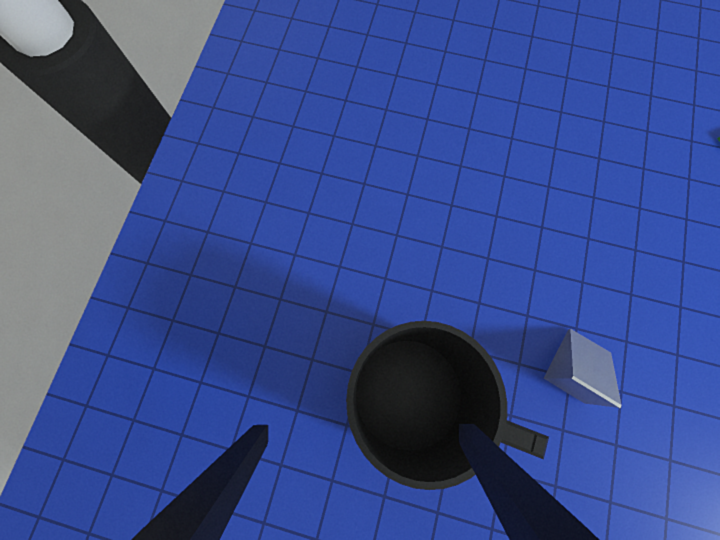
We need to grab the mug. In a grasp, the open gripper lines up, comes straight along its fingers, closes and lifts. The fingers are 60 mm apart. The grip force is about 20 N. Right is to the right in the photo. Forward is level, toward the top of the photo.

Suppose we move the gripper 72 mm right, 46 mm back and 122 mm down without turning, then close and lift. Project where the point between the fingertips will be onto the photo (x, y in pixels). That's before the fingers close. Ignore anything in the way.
[488, 489]

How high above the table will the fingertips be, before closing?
45 mm

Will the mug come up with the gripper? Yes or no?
No

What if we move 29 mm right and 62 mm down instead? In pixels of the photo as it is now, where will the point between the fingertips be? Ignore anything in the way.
[426, 414]

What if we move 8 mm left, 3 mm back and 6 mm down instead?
[338, 440]

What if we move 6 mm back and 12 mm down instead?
[363, 445]
